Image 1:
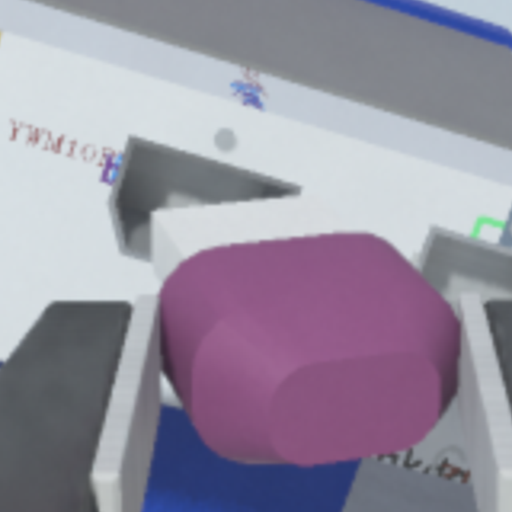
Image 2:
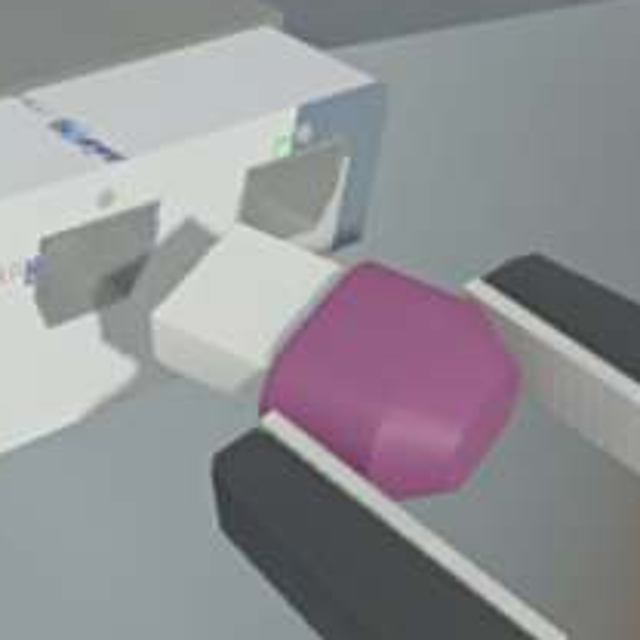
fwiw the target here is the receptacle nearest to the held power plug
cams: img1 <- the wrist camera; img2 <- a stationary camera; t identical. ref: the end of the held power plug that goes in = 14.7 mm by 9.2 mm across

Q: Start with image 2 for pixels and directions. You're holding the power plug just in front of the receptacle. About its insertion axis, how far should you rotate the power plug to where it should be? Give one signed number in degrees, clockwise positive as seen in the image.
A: +19°

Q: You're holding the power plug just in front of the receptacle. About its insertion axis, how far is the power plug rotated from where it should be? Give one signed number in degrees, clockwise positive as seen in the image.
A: -19°

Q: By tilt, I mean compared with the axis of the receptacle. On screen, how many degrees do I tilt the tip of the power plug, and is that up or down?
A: 7°, up

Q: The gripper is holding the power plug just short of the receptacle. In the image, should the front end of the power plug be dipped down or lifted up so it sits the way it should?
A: up

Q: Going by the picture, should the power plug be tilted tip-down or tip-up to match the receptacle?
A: tip-up

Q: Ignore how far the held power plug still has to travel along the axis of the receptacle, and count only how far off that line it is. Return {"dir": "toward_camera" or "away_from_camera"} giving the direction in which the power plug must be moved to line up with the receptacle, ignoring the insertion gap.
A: {"dir": "toward_camera"}

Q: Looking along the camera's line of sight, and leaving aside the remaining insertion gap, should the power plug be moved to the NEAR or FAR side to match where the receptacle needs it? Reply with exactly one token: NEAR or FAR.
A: NEAR

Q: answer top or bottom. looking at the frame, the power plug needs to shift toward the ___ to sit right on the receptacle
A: bottom

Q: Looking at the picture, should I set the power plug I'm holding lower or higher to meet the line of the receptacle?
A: lower

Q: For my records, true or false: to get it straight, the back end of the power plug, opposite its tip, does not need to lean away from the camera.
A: True
